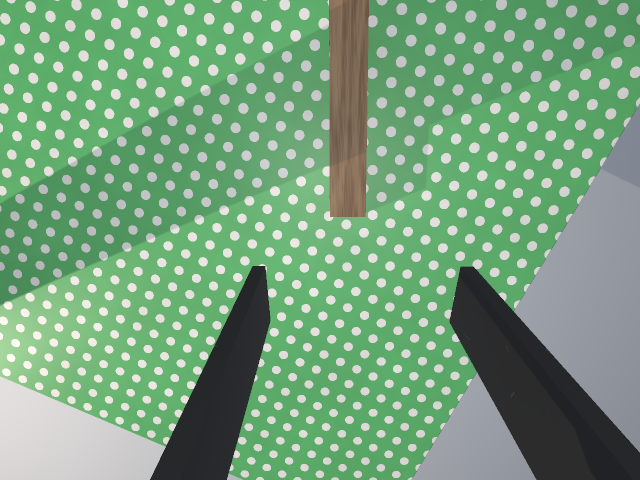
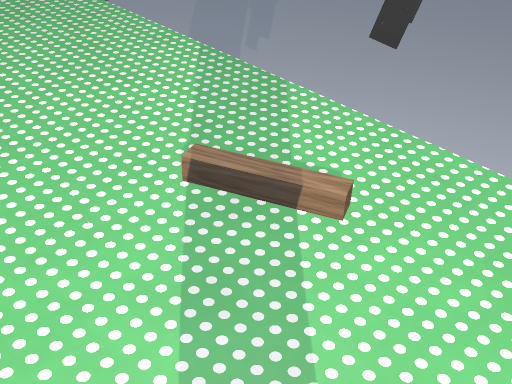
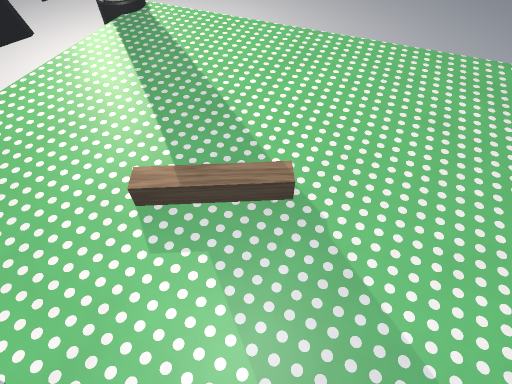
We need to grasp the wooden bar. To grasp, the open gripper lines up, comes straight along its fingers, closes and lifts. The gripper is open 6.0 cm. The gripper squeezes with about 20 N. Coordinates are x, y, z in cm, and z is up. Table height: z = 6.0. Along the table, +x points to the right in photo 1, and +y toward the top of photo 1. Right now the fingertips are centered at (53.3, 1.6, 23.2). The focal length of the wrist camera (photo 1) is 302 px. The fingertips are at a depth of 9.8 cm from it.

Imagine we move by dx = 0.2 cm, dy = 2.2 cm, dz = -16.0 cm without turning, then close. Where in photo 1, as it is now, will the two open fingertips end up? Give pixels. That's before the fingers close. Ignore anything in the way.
(307, 204) and (380, 204)

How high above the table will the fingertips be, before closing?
1.3 cm

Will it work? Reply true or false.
true

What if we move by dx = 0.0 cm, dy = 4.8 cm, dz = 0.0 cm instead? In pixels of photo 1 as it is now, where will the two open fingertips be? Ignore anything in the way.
(263, 142) and (465, 140)

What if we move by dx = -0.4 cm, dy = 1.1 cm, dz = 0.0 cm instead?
(253, 259) and (442, 260)

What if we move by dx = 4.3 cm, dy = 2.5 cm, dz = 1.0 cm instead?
(413, 221) and (637, 221)

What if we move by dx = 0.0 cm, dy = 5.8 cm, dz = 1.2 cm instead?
(253, 94) and (489, 90)

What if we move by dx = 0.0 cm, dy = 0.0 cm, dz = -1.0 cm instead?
(273, 284) and (443, 285)
